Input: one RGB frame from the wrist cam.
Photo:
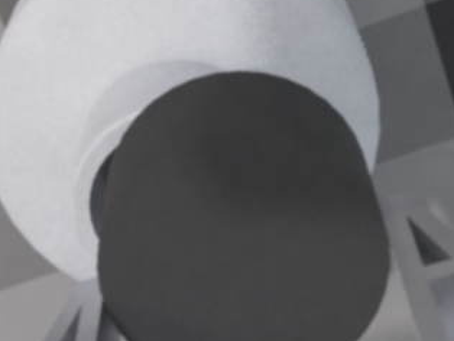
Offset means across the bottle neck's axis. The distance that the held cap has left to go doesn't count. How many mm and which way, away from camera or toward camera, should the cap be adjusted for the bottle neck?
2.5 mm away from the camera.
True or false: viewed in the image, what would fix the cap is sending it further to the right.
False
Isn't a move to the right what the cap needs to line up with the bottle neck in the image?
No
